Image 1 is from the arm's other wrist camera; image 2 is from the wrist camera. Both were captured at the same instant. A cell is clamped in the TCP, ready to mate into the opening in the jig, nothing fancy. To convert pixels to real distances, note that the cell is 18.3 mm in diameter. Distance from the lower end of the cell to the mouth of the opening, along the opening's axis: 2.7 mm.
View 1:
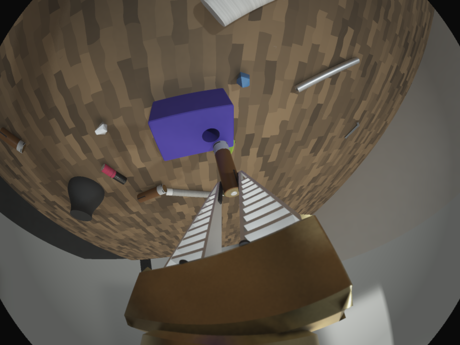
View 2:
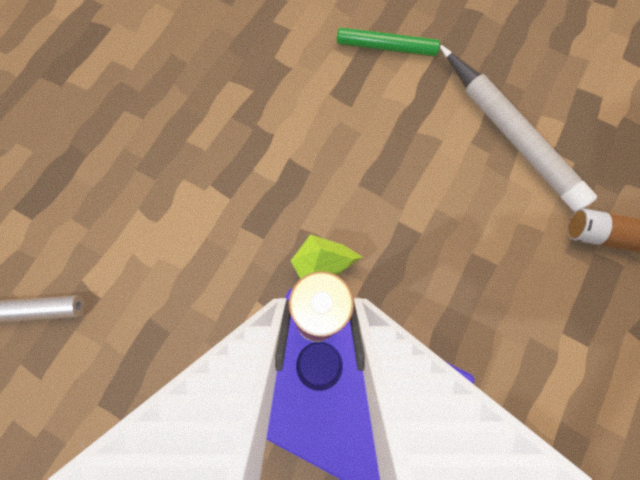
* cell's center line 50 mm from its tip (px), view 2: (319, 308)
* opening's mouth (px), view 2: (319, 366)

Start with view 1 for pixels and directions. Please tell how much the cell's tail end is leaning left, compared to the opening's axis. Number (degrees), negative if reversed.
1

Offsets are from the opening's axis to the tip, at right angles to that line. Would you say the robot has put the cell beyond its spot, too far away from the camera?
Yes

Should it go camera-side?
Yes.
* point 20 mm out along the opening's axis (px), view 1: (214, 147)
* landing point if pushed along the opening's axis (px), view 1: (219, 144)
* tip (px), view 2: (316, 320)
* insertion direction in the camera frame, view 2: [0.00, 0.27, 0.96]

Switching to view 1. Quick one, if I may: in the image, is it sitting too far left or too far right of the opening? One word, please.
right
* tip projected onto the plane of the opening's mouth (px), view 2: (316, 320)
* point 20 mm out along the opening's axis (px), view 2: (319, 367)
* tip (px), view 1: (220, 146)
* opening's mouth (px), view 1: (210, 135)
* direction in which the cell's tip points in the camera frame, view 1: [-0.23, -0.78, 0.58]
